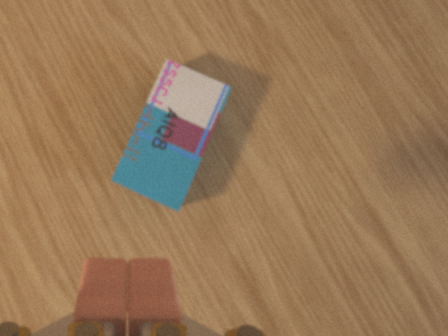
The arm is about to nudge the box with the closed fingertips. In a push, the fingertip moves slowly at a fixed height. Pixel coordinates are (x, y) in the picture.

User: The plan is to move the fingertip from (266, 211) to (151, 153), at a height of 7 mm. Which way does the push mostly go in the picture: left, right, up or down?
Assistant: left

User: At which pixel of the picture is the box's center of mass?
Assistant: (169, 136)

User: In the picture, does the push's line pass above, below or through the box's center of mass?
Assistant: Below it

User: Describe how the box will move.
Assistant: It slides, and turns clockwise by about 45° (seen from above).
